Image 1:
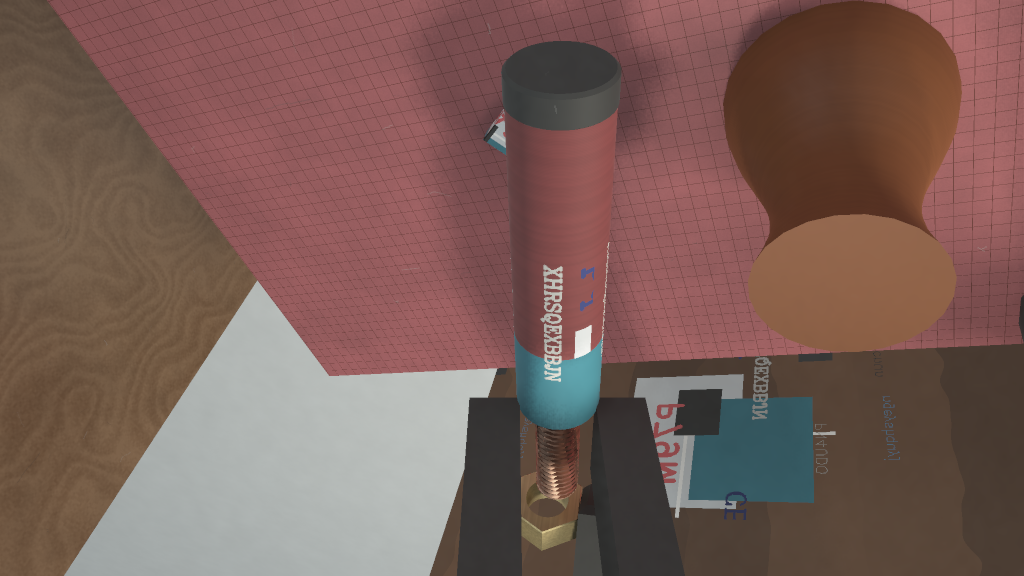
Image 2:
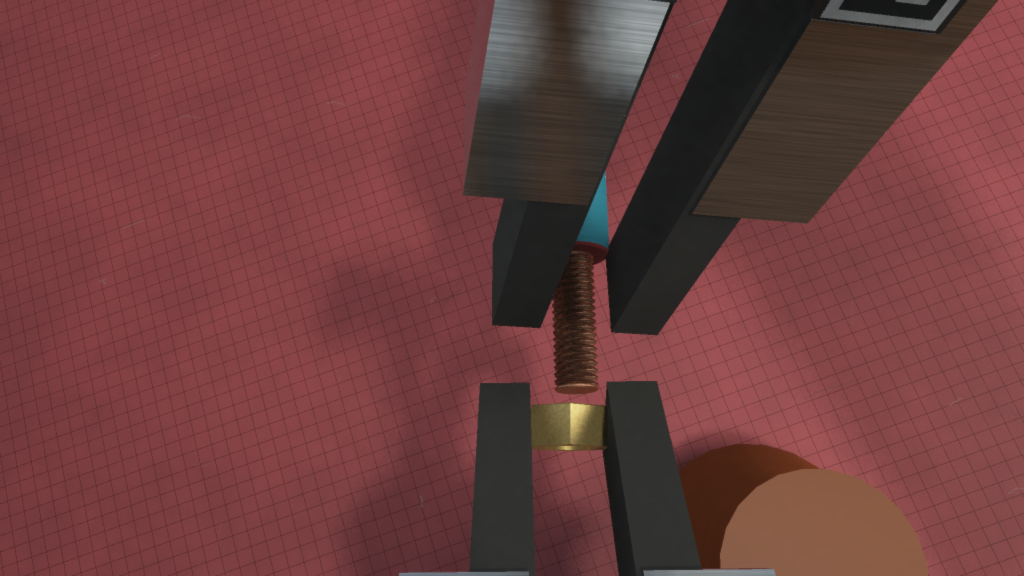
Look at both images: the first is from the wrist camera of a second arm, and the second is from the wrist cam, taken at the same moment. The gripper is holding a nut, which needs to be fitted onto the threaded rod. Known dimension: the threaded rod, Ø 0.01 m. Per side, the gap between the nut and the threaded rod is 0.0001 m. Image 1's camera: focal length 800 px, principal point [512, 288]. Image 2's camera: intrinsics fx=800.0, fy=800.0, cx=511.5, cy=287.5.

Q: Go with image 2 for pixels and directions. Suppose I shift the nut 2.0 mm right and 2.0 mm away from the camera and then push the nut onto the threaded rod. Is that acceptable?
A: Yes. It's already straight, so go ahead.
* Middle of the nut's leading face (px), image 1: [547, 498]
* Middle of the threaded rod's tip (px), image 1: [557, 482]
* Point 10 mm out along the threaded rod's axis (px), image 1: [556, 506]
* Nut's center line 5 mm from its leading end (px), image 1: [547, 509]
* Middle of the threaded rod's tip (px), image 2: [576, 390]
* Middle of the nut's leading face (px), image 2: [568, 407]
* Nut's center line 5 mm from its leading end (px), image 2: [568, 431]
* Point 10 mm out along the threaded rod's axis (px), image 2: [578, 436]
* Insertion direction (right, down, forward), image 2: [-0.01, -0.95, 0.30]
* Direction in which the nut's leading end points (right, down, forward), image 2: [0.01, -0.96, 0.27]
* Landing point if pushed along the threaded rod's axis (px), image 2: [567, 389]
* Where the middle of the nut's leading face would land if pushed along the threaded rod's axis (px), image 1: [547, 488]
